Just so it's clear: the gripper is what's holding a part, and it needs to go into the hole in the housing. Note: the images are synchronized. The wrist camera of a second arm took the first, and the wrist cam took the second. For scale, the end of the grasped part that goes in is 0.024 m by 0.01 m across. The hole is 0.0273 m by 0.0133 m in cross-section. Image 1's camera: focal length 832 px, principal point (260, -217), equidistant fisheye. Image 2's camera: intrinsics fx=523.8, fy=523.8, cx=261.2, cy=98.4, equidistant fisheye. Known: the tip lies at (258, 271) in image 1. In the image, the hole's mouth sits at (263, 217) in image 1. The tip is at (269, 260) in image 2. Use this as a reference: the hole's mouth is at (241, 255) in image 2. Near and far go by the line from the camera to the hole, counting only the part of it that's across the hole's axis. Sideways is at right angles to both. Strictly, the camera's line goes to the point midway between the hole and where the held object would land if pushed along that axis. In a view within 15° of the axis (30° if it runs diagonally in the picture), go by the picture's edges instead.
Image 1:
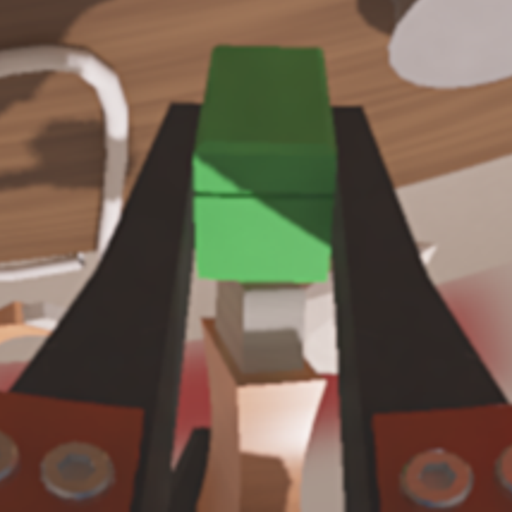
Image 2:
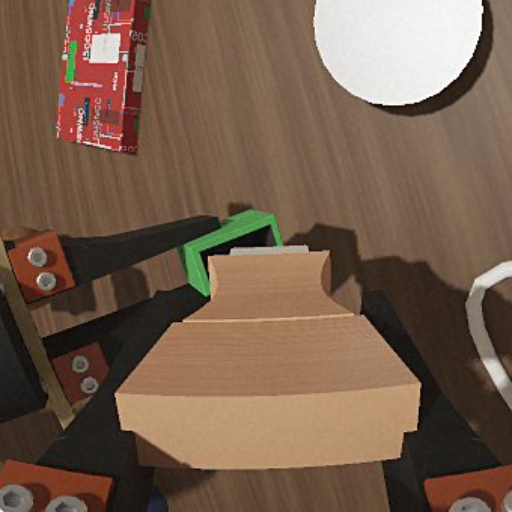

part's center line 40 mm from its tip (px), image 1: (252, 467)
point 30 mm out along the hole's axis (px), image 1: (260, 344)
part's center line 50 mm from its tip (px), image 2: (269, 328)
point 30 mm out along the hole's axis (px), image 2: (278, 271)
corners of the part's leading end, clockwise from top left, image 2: (233, 248), (305, 245), (306, 272), (235, 275)
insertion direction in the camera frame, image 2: [-0.39, 0.11, 0.91]
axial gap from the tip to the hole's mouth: 15 mm
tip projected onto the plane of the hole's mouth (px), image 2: (251, 253)
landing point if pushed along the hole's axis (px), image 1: (259, 203)

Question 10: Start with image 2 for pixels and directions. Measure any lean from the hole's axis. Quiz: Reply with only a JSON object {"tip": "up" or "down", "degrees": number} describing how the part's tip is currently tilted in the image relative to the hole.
{"tip": "up", "degrees": 17}

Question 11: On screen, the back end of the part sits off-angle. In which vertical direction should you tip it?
Up

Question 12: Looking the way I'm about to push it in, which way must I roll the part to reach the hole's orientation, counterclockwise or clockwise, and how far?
Counterclockwise, 14°.

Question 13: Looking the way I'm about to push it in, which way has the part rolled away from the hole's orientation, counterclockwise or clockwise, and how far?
Clockwise, 14°.

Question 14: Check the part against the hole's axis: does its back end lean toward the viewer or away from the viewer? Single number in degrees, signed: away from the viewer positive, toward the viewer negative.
-19

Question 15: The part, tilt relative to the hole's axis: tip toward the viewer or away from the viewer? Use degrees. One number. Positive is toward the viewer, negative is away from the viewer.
-19

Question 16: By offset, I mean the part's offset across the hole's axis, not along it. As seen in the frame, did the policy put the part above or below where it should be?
Above

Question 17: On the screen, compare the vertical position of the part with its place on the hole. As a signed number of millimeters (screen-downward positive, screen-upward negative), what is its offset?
-2 mm

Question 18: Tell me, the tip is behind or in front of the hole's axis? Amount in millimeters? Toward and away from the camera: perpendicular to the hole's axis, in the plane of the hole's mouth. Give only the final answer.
behind, 3 mm

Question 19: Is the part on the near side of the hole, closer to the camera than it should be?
No

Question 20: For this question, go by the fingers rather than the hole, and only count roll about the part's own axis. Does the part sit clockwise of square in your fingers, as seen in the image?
No

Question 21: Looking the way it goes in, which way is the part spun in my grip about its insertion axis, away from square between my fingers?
Counterclockwise
